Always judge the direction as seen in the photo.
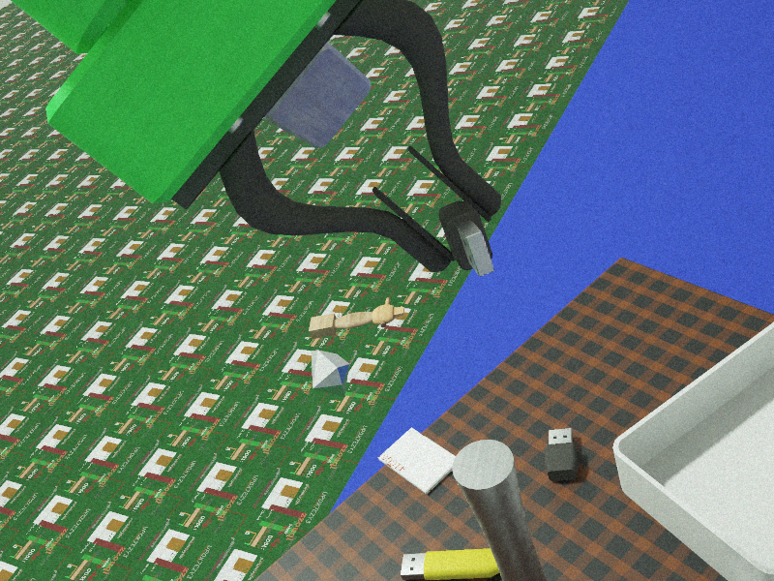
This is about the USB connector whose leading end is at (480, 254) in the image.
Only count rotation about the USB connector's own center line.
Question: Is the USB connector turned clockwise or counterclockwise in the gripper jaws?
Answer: Clockwise
